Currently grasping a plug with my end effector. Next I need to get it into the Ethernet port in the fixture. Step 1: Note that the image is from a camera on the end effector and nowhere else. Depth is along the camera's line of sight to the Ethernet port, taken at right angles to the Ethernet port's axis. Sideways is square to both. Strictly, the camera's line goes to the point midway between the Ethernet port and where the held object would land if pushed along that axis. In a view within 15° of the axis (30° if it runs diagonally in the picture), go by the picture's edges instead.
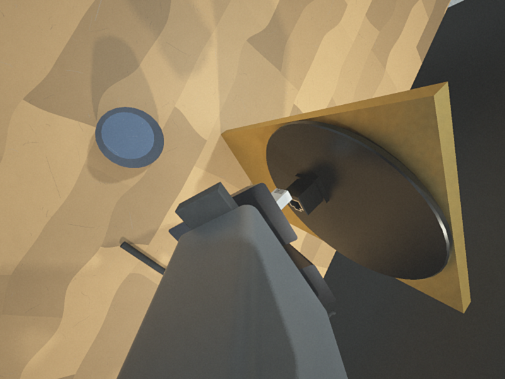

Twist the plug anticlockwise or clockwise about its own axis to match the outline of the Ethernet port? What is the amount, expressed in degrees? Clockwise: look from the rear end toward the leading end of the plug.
0°
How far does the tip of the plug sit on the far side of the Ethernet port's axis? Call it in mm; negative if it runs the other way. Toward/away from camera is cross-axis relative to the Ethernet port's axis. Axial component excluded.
-12
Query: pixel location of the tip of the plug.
x=284, y=193
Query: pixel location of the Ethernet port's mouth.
x=294, y=203
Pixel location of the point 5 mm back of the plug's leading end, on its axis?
x=278, y=198
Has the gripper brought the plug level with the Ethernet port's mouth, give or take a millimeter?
no
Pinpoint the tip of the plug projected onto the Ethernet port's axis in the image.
x=289, y=208
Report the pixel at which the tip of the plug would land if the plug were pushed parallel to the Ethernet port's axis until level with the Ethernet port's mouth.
x=289, y=188
